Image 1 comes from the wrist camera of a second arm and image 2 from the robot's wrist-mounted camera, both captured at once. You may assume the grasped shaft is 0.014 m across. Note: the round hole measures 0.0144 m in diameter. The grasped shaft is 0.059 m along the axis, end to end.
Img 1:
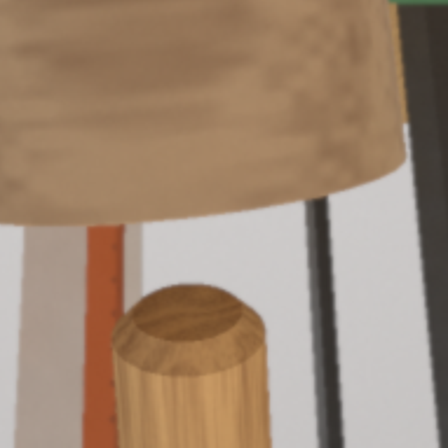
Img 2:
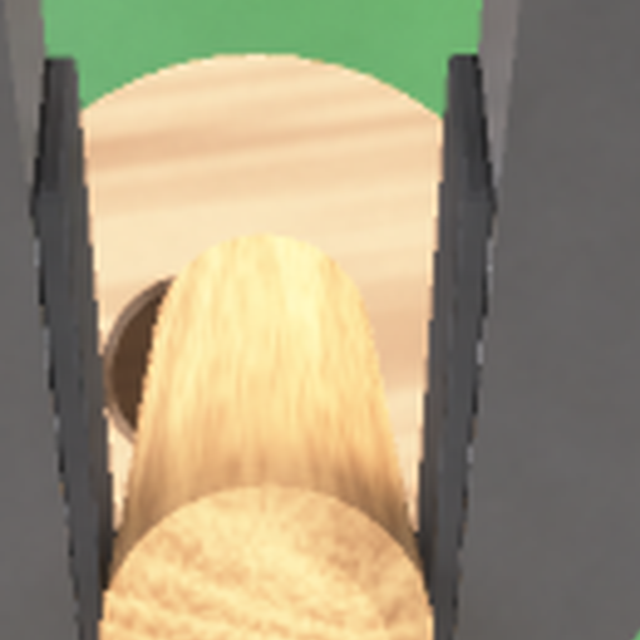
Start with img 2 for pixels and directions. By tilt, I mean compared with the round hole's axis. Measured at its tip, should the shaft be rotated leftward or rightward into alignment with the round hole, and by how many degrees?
Leftward, 2°
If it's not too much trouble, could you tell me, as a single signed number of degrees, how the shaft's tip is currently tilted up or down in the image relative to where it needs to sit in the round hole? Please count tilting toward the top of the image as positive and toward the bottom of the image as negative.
+14°
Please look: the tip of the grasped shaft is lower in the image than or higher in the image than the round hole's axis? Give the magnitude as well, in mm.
higher, 2.6 mm
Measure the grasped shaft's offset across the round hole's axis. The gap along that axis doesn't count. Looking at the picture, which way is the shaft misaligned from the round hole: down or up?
Up
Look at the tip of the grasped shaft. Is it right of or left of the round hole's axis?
right
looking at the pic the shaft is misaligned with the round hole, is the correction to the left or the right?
to the left
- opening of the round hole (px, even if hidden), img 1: (130, 177)
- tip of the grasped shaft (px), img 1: (187, 311)
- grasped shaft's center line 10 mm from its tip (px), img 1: (193, 412)
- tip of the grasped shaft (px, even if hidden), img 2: (263, 334)
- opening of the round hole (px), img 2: (201, 373)
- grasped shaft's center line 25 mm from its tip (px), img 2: (264, 437)
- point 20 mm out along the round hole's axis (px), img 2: (203, 373)
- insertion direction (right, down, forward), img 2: [-0.05, -0.07, 1.00]
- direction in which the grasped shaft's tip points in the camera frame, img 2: [-0.02, -0.31, 0.95]
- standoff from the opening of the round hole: 12.0 mm
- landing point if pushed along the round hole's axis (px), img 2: (257, 337)
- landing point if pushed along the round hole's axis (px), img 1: (173, 177)
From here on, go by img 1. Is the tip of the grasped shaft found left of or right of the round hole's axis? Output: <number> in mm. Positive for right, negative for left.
4.0
